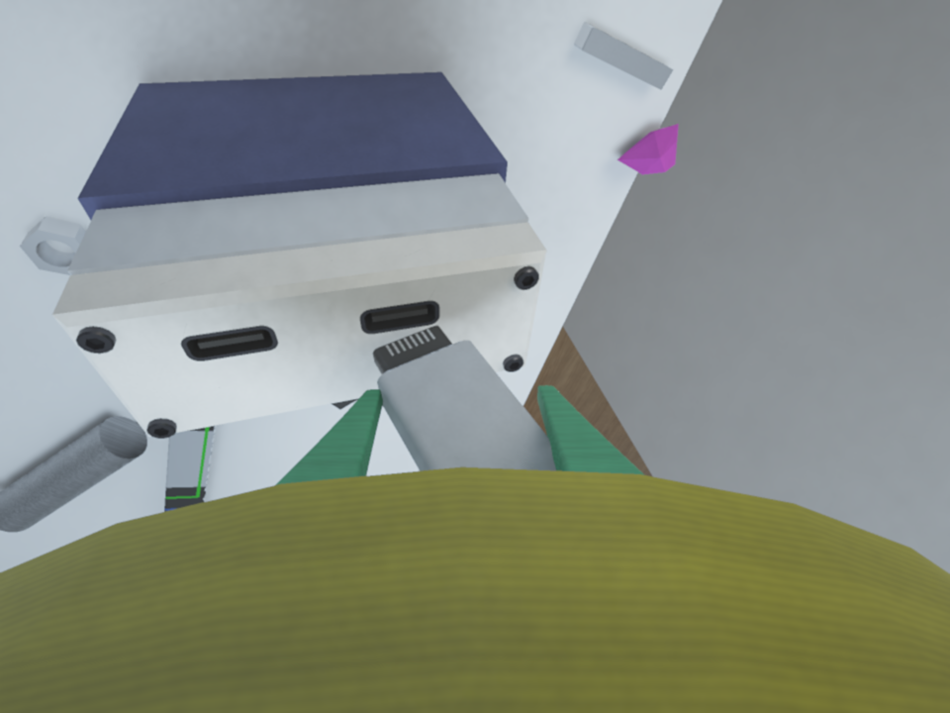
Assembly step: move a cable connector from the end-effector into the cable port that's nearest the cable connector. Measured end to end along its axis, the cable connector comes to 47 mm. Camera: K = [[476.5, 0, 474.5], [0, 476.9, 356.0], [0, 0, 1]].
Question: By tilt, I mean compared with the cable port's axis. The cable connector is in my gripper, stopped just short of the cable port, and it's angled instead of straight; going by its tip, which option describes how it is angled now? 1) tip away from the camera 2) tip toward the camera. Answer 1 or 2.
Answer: 2
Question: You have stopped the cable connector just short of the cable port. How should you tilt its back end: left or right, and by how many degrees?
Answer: Left, 14°
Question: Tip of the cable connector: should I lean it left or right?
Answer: Right.
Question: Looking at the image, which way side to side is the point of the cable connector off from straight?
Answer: Left
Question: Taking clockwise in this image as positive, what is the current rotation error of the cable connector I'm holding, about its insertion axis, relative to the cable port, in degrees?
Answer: -2°
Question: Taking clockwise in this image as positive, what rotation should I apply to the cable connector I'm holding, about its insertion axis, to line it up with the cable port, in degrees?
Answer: +2°
